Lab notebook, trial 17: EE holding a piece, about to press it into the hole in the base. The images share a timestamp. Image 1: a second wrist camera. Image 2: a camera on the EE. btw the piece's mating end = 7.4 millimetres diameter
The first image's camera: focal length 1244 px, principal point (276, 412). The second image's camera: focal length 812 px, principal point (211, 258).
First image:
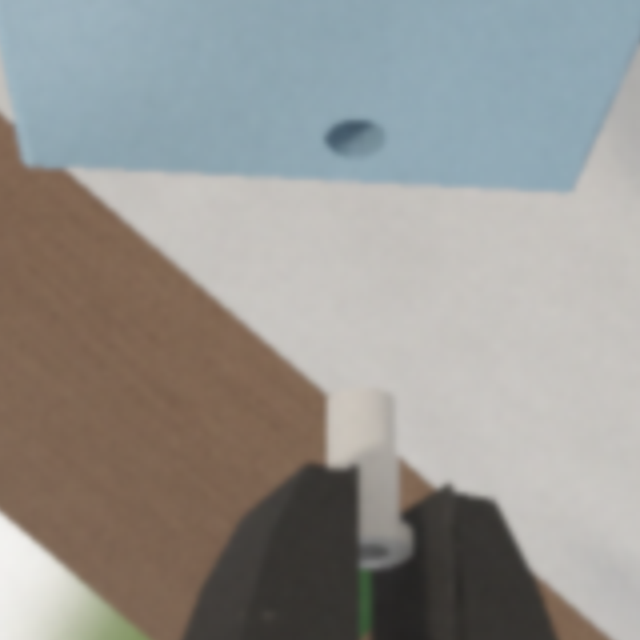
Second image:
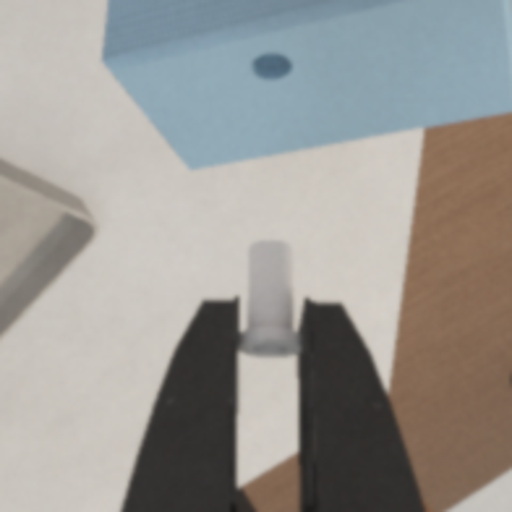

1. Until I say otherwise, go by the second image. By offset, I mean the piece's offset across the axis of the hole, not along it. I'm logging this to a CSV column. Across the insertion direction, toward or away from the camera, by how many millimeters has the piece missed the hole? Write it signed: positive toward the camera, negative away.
-1.3
